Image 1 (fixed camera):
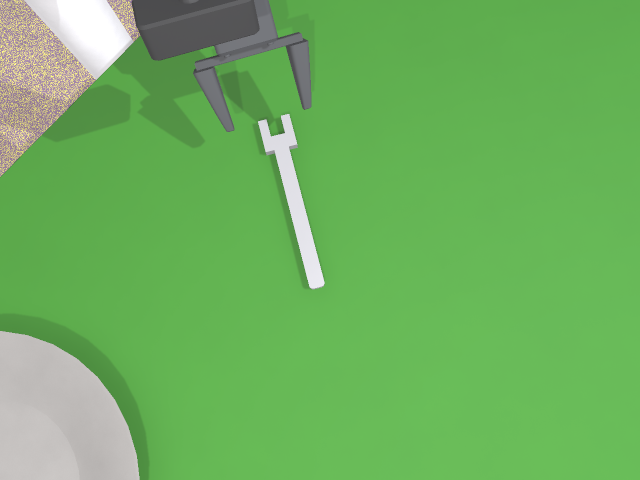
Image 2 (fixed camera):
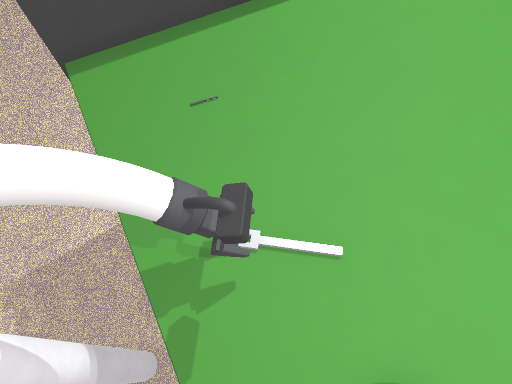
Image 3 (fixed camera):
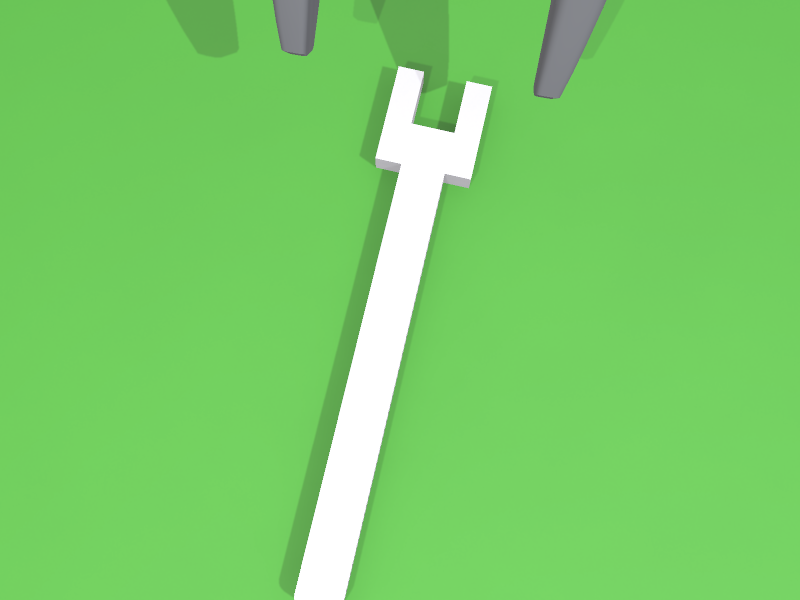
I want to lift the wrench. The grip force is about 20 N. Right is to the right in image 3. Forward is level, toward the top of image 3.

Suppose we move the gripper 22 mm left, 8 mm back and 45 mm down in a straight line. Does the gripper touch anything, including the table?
Yes
